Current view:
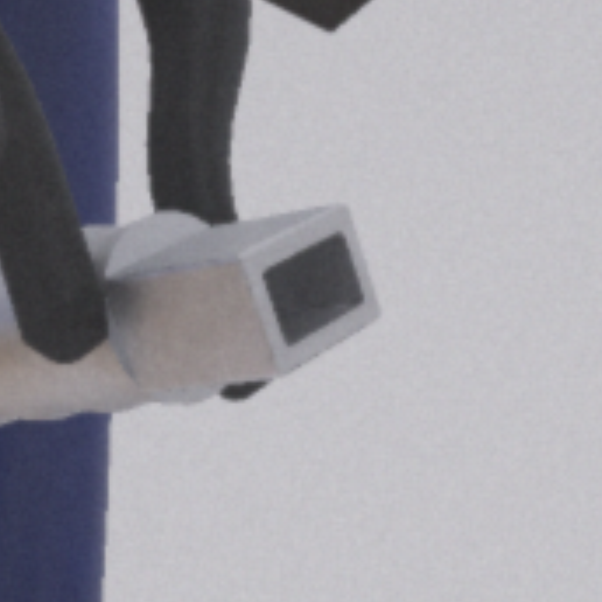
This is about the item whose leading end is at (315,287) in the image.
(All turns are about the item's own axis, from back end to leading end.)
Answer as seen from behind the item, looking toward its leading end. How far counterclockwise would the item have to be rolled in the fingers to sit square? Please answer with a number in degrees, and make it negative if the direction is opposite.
30
